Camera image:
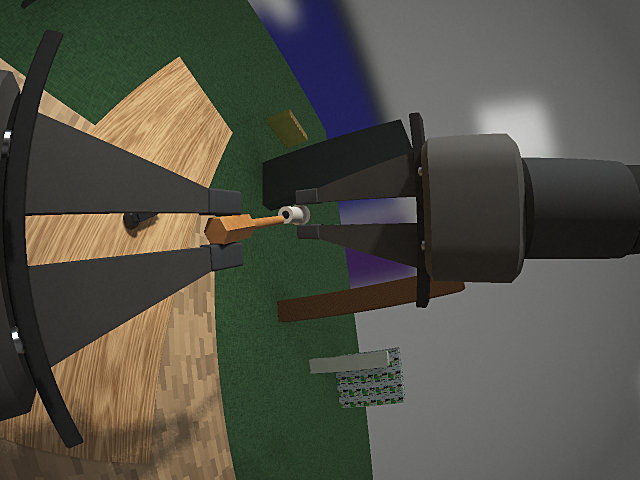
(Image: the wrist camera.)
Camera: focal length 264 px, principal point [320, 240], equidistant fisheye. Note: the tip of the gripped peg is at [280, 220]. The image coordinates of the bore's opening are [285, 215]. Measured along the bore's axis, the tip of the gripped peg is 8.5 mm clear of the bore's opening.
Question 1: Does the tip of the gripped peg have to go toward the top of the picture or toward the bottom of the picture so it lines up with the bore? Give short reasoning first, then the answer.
Tip at [280, 220], bore at [285, 215]
Gap along the axis ≈ 8.5 mm
Pushed straight in, it lands at [287, 219]
Its miss has a component of 4.8 px toward the bottom of the picture
Scale that way ≈ 1.66 px/mm
Offset = 4.8 / 1.66 = 2.9 mm
Answer: up
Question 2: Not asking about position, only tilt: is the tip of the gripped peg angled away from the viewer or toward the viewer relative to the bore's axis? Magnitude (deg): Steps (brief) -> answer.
If it were straight, the gripped peg would be seen about 30° from end-on
It's seen about 22° from end-on
Its rear end leans 30 - 22 = 8° toward the viewer, so its tip points away from the viewer
Answer: away, 8 deg
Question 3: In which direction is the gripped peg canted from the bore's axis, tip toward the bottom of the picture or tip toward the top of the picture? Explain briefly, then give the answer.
Tip at [280, 220]
50 mm back along its center line: [234, 227]
If it were straight, that would be at [220, 222]
The difference has a component of 5.2 px toward the bottom of the picture
At about 2.48 px/mm, that's 5.2 / 2.48 = 2.1 mm
Its rear end leans asin(2.1 / 50) = 2° that way, so its tip points toward the top of the picture
Answer: up
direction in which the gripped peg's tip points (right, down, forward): [0.23, -0.13, 0.96]
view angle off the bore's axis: 29 deg
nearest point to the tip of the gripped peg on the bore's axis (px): [278, 215]
